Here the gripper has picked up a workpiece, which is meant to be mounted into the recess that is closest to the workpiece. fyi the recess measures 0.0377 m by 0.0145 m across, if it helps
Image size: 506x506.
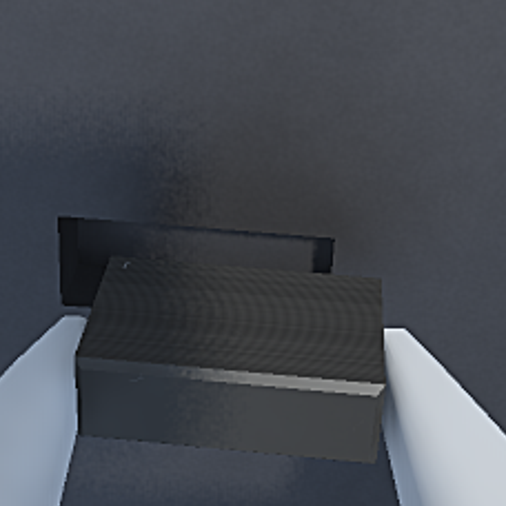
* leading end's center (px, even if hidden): [243, 299]
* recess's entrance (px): [193, 272]
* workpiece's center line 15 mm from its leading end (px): [232, 373]
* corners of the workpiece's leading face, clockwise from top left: [119, 258], [373, 279], [366, 340], [120, 319]
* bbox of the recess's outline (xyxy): [57, 215, 334, 328]
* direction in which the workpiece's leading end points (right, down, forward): [0.10, -0.44, 0.89]
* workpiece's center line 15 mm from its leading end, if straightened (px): [232, 370]
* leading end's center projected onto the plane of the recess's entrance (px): [248, 269]
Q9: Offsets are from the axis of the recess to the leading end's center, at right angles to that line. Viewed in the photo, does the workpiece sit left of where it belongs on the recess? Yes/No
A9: No
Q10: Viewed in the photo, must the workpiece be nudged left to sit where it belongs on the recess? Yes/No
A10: Yes
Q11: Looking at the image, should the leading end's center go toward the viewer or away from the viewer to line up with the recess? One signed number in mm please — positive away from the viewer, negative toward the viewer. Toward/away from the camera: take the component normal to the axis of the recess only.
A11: 2.4
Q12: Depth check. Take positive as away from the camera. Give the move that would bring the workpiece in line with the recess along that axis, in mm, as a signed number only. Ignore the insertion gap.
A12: +2.4
